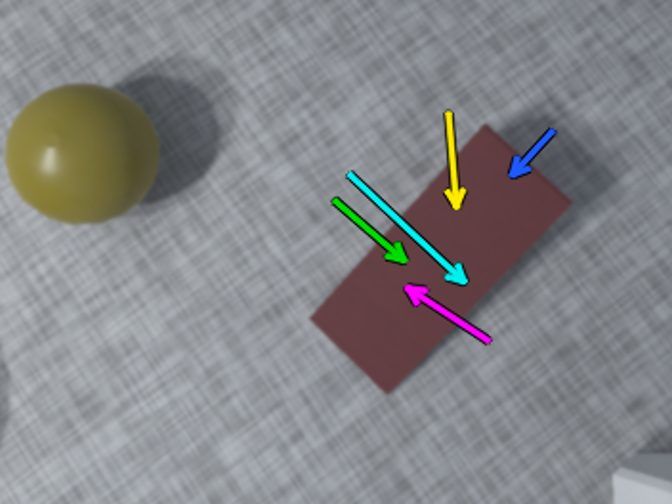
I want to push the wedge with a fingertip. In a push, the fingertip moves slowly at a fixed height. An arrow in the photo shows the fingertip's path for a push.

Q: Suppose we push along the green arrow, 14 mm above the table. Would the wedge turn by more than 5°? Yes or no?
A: Yes
